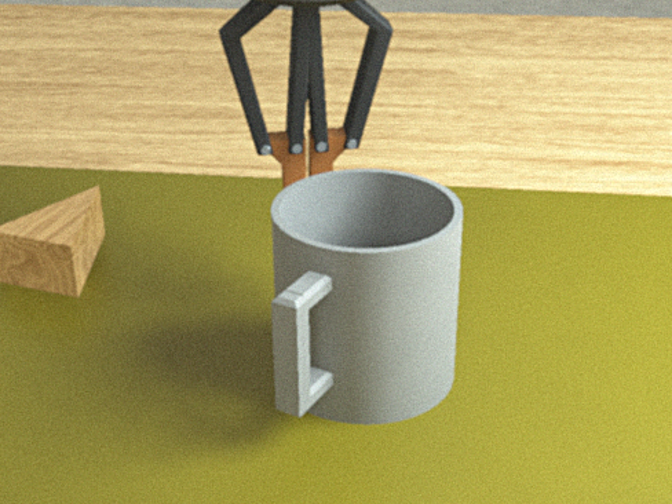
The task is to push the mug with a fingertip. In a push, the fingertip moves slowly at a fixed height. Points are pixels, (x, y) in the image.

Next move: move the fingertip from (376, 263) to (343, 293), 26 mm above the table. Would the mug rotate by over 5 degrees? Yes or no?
Yes
